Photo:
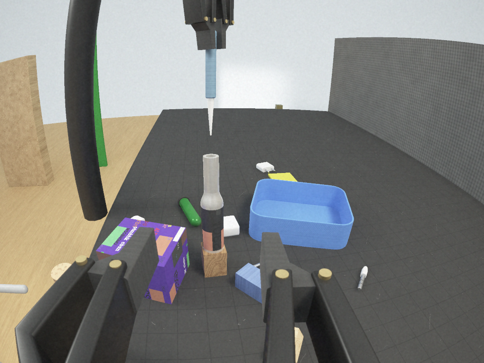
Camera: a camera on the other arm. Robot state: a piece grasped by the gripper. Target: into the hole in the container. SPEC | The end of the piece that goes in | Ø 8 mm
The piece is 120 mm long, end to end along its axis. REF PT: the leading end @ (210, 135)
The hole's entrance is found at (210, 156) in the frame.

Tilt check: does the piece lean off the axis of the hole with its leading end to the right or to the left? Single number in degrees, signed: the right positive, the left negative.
0
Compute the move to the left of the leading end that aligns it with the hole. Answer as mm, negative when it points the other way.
+0.2
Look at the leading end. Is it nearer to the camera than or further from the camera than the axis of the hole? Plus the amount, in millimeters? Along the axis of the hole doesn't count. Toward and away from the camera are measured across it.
Can't tell exactly from this view: probably between 6.0 mm nearer and 12.0 mm further. A closer look or another angle would help.
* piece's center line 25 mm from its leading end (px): (210, 113)
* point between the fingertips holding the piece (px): (212, 49)
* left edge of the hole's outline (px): (205, 156)
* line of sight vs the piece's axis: 78°
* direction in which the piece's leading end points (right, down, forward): [-0.02, 0.93, 0.37]
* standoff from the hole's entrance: 25.0 mm
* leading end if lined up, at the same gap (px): (210, 135)
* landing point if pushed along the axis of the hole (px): (211, 156)
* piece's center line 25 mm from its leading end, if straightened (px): (210, 113)
